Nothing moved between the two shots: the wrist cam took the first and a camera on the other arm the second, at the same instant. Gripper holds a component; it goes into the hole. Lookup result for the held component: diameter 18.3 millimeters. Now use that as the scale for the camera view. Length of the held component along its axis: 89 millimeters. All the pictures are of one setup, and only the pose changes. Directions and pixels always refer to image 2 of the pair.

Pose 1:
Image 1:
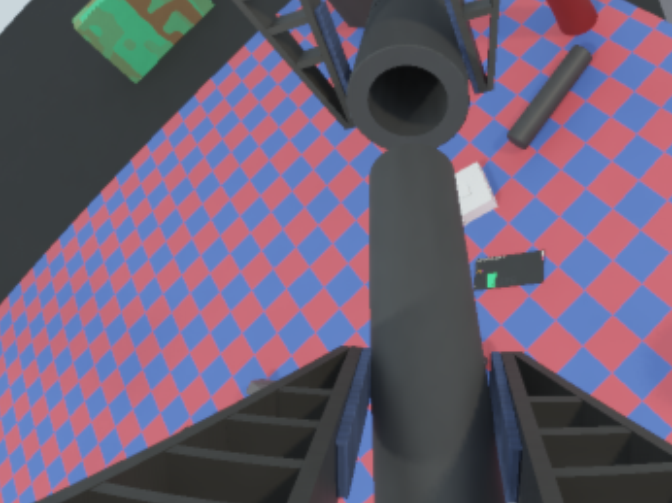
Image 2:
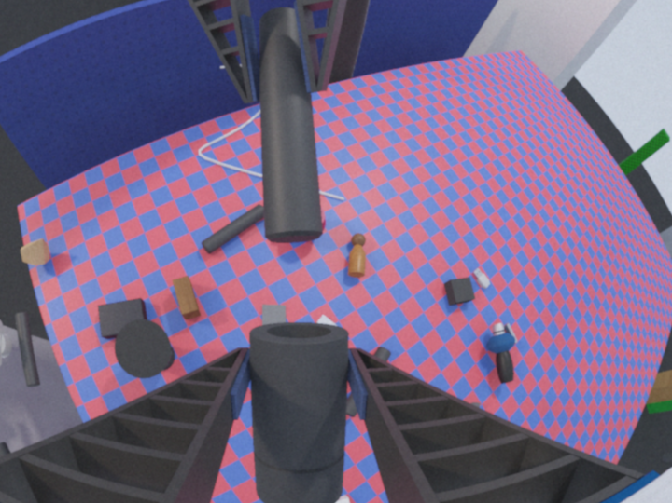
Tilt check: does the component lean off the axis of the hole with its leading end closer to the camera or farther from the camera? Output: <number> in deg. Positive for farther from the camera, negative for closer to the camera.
-5
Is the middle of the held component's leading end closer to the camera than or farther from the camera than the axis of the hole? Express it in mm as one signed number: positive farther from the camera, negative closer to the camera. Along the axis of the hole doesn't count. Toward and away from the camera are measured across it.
3.1
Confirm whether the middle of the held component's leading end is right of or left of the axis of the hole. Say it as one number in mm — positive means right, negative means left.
-1.6

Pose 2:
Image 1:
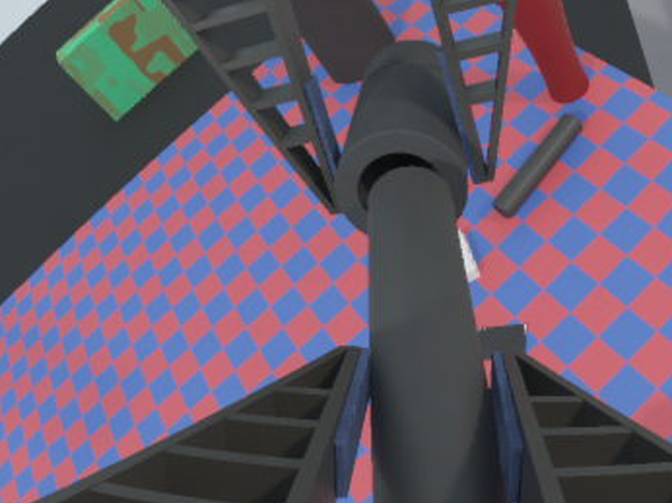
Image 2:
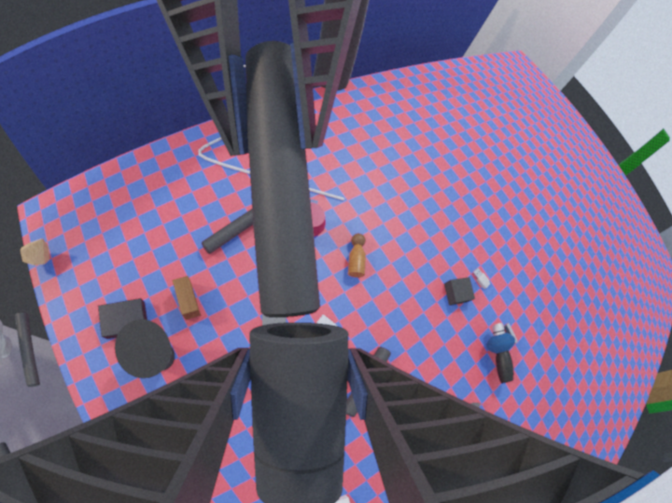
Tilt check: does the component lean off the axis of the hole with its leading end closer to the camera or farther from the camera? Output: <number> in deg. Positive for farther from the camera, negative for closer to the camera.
-2
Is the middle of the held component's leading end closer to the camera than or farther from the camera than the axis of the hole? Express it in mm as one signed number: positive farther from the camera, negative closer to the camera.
-0.5
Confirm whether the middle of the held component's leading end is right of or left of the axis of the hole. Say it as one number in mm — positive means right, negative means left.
-2.5

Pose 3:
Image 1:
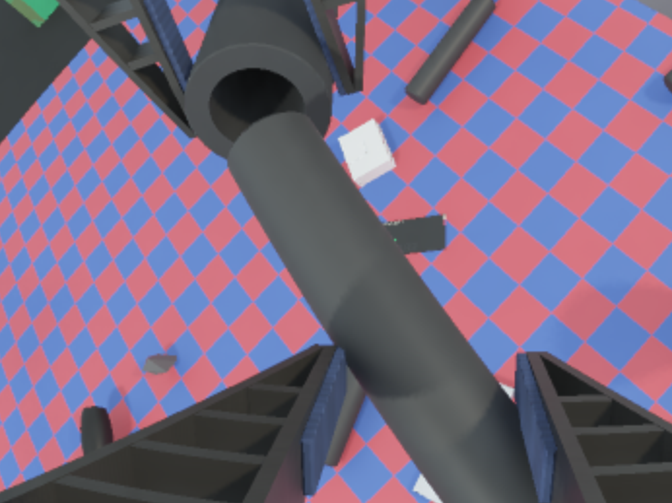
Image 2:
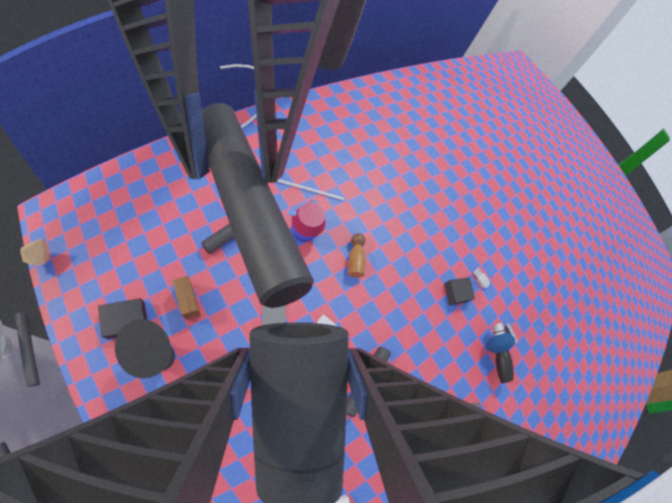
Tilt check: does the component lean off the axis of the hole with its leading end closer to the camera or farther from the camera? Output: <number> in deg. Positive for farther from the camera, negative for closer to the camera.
-27
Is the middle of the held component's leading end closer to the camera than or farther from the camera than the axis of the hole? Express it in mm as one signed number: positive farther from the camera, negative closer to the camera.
1.0
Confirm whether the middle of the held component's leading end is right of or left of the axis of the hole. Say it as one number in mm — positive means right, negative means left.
-3.2

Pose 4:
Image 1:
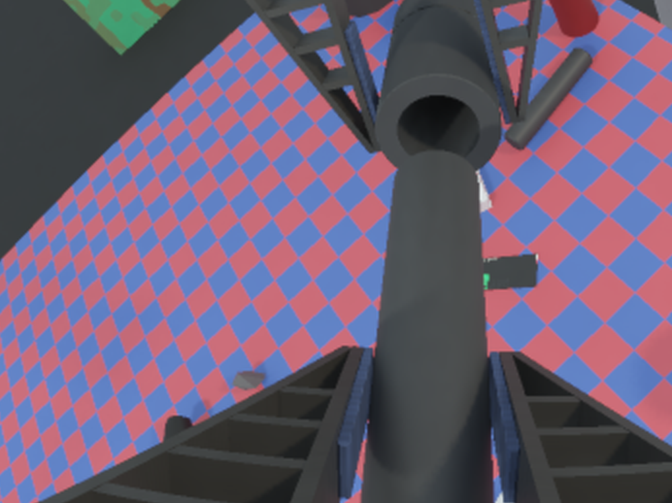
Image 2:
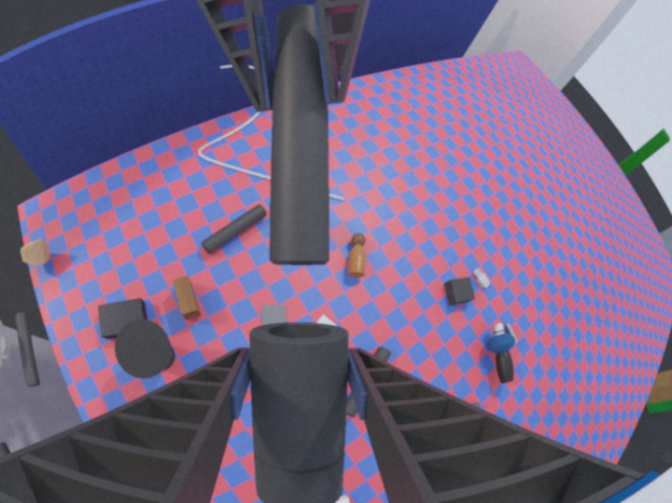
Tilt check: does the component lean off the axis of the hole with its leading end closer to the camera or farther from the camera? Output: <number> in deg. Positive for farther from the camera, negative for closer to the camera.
0
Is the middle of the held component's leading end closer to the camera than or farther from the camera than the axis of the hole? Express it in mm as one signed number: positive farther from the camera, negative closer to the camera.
0.1
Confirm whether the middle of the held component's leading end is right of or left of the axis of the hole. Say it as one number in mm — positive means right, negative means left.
0.0

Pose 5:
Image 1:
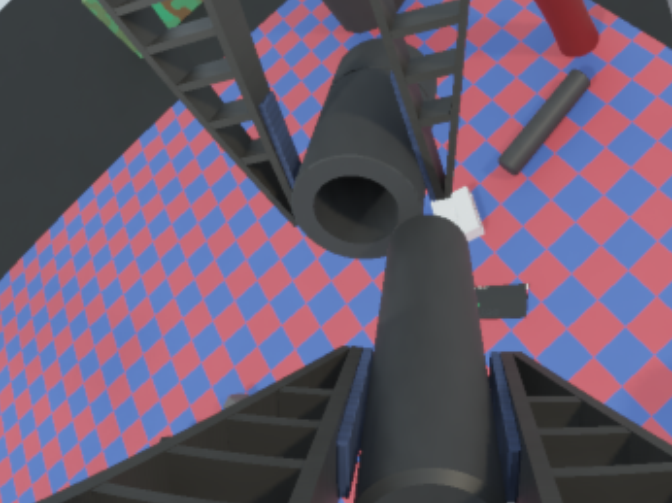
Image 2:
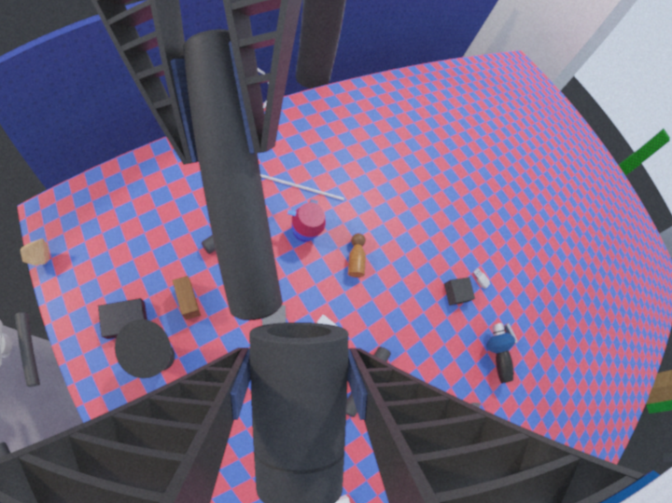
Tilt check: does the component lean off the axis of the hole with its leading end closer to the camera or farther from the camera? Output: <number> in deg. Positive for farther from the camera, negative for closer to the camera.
18
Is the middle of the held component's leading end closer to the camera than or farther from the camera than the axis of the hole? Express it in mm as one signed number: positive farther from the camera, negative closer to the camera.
11.9
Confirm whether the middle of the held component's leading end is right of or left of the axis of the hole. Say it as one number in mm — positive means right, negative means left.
-13.5
